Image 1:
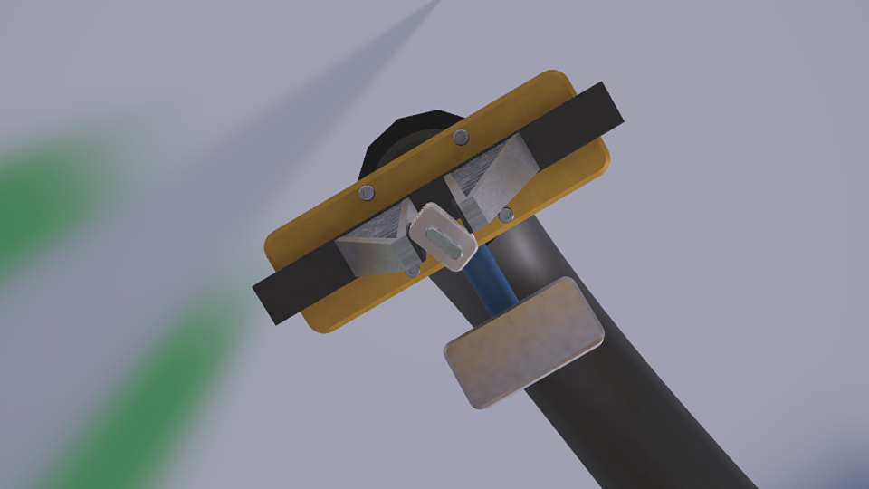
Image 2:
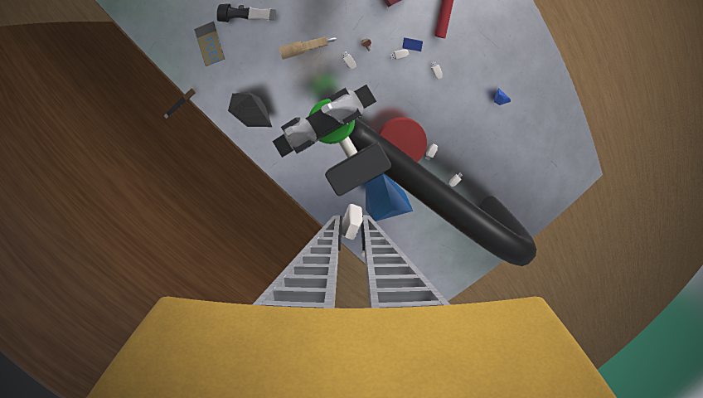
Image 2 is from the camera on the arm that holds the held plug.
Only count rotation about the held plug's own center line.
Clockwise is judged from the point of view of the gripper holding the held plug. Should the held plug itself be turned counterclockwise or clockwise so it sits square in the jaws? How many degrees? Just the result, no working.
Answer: 21° counterclockwise
